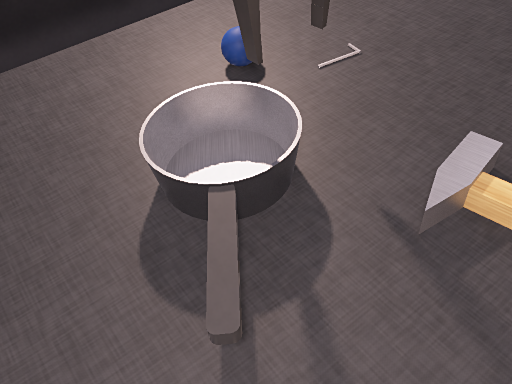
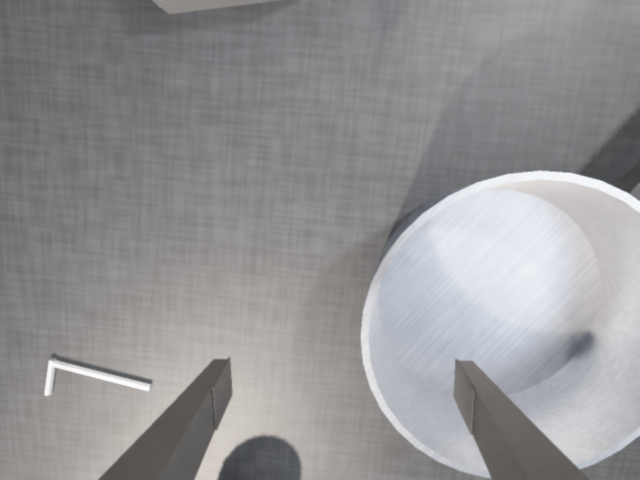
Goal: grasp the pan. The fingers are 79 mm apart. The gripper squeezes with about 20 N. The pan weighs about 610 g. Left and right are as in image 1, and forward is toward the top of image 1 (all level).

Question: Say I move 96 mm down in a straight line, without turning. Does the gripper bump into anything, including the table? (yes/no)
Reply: no
